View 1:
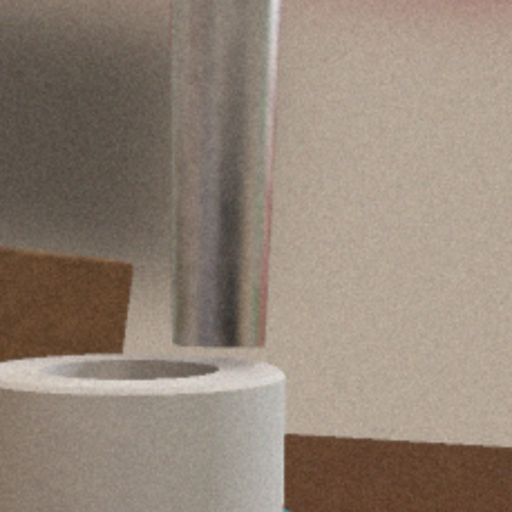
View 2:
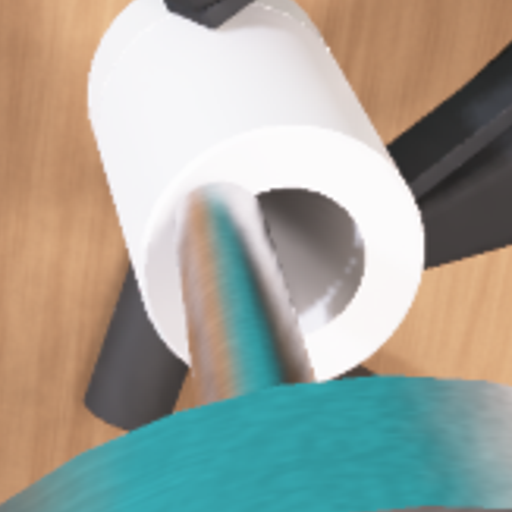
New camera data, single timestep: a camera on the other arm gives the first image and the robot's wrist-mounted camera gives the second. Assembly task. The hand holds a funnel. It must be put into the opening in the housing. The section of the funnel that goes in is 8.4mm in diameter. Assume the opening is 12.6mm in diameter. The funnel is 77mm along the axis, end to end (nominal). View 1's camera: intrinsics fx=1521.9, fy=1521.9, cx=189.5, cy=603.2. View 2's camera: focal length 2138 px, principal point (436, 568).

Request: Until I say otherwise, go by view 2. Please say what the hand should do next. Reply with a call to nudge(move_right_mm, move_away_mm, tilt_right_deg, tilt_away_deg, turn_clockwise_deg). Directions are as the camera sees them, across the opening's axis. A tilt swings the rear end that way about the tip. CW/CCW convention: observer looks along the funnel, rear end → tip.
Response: nudge(3.3, 5.8, 4, 1, 0)
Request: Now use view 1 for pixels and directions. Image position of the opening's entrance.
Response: (130, 369)
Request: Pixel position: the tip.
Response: (218, 345)
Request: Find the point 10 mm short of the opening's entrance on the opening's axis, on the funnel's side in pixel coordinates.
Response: (128, 222)
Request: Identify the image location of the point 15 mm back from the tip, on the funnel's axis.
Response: (223, 126)
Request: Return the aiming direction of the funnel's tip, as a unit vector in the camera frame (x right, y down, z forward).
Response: [-0.02, 0.98, 0.20]
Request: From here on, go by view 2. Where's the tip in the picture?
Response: (219, 223)
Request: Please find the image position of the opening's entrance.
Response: (284, 264)
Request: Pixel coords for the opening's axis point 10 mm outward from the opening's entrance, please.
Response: (310, 325)
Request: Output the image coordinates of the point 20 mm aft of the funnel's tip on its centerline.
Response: (248, 354)
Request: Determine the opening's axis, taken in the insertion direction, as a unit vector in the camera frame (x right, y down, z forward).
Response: [-0.24, -0.54, 0.80]
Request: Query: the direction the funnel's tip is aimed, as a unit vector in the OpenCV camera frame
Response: [-0.18, -0.56, 0.81]
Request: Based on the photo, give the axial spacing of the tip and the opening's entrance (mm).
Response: 1.4
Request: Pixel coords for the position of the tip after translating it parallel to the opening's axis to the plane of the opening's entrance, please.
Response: (216, 215)
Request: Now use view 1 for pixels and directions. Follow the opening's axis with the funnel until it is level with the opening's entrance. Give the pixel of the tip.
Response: (218, 365)
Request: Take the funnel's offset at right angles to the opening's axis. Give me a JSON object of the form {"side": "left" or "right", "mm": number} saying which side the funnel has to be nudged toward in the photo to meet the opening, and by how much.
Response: {"side": "left", "mm": 6.3}
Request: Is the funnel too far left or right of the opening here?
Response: right
